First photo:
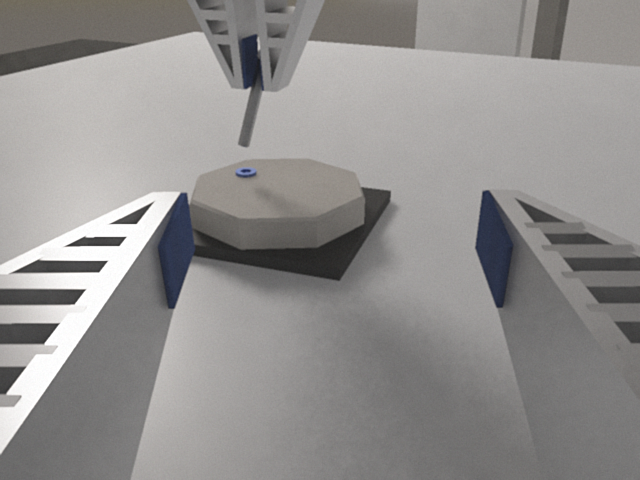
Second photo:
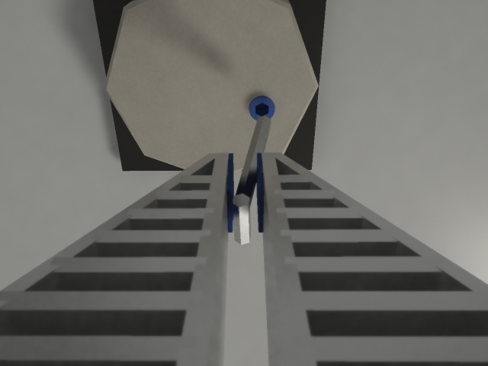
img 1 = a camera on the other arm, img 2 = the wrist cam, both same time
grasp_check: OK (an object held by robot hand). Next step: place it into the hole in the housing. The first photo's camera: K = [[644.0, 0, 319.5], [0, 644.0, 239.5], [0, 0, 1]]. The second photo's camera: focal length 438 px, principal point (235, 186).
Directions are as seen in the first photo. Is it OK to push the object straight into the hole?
No. Tilt the object's rear end 16° to the left and 7° nearer to the camera, pivoting on its tip. Then guide it straight in.
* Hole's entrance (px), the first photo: (245, 170)
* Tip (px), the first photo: (243, 146)
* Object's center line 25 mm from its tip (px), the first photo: (259, 78)
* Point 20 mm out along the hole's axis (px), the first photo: (243, 118)
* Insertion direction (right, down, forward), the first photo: [0.00, 0.90, 0.44]
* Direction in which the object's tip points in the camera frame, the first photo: [-0.26, 0.92, 0.28]
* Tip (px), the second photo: (264, 121)
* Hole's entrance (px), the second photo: (262, 109)
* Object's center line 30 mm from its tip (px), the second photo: (243, 196)
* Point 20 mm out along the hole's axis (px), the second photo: (264, 138)
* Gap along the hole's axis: 9.7 mm
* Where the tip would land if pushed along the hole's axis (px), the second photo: (263, 108)
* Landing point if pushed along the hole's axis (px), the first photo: (244, 171)
